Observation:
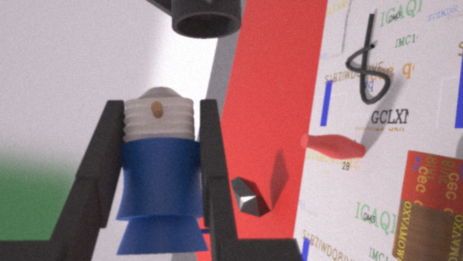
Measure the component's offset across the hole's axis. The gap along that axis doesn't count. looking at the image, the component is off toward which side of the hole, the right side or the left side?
the left side

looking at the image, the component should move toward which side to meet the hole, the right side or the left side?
the right side

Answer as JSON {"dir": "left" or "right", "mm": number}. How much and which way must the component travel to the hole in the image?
{"dir": "right", "mm": 17.5}

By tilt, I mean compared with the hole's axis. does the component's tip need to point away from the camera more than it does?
no

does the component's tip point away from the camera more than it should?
yes

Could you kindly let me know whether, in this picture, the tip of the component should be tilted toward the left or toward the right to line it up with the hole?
The tip should be tilted toward the right.
